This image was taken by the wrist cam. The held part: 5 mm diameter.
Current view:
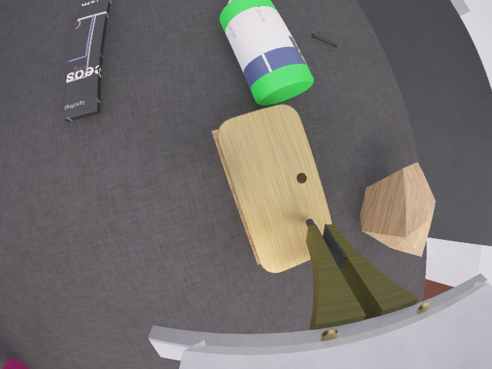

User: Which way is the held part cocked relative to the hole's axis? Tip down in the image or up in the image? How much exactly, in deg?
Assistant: Can't tell exactly from this view: somewhere between 41° up and 5° up. A closer look or another angle would help.
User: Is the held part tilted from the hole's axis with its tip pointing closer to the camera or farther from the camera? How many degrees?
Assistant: Can't tell exactly from this view: somewhere between 19° closer and 20° farther. A closer look or another angle would help.
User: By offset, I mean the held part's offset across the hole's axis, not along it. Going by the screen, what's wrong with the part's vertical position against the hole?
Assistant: It's low
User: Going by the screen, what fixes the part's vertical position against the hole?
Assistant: Bring it higher
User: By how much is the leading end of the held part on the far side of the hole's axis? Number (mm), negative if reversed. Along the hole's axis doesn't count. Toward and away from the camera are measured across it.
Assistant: +12.0
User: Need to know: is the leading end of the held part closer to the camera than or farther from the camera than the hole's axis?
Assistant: Farther
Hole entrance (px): (302, 178)
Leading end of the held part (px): (309, 221)
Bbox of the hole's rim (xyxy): [297, 172, 307, 183]
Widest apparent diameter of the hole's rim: 11 px
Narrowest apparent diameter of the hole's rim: 10 px
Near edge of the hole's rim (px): (297, 176)
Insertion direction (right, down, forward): [-0.12, -0.02, 0.99]
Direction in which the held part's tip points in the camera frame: [0.00, -0.31, 0.95]
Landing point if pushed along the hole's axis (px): (306, 220)
